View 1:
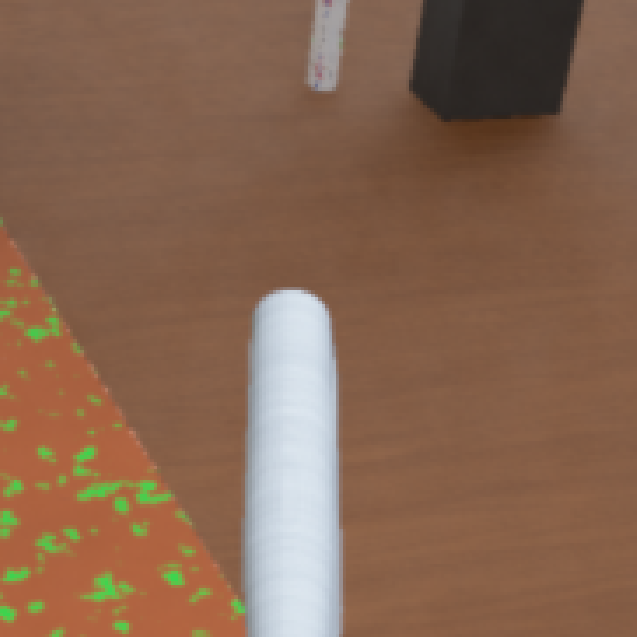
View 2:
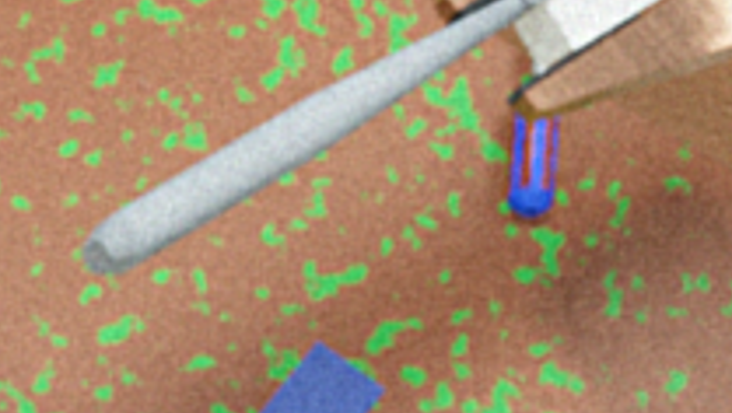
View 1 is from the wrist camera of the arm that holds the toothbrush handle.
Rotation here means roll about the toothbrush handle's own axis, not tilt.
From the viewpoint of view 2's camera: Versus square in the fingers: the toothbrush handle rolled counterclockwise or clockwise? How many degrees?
Clockwise, 9°
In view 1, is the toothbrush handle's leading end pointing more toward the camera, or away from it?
Away
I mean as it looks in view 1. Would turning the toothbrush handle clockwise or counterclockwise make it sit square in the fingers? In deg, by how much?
Clockwise, 9°
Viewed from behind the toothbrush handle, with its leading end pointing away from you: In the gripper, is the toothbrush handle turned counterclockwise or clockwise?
Counterclockwise
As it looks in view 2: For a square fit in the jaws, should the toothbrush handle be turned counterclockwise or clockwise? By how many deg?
Counterclockwise, 9°
